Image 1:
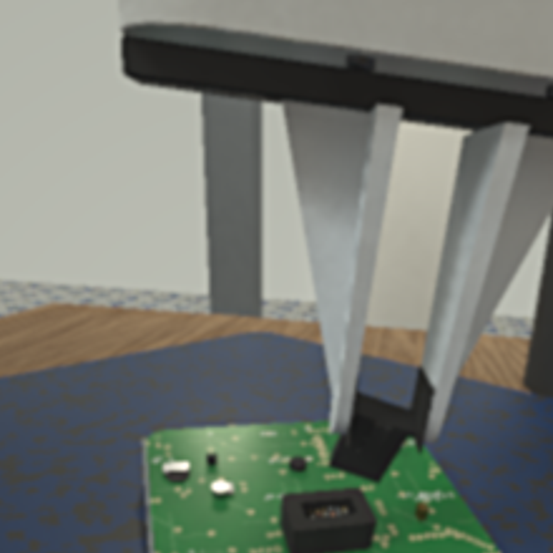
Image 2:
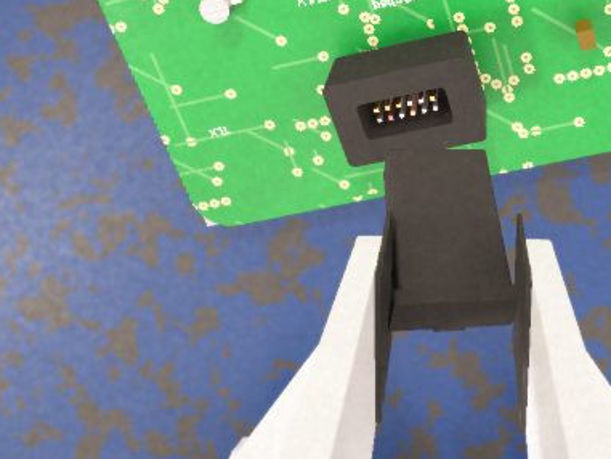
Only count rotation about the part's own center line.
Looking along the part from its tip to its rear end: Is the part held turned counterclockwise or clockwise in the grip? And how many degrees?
counterclockwise, 8.7°
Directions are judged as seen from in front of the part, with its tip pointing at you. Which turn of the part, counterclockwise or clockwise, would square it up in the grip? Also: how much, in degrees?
clockwise, 8.7°
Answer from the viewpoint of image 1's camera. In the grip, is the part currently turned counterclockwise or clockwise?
clockwise
